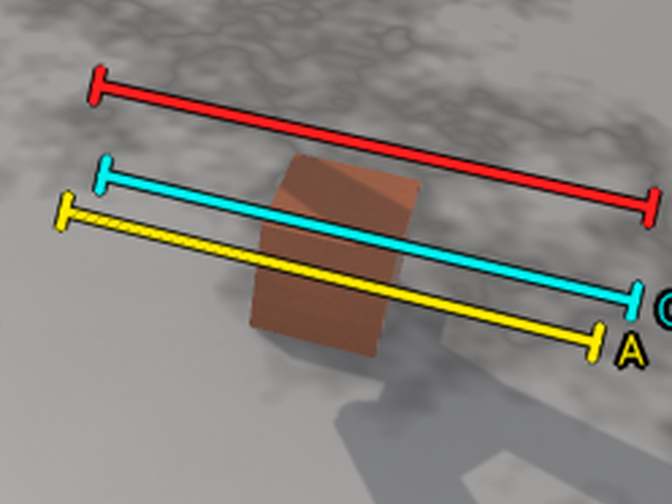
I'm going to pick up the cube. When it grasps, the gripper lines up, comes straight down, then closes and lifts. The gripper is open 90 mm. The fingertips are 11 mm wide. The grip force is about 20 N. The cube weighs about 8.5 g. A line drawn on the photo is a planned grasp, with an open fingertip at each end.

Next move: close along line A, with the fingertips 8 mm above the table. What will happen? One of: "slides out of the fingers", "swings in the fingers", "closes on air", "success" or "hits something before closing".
success
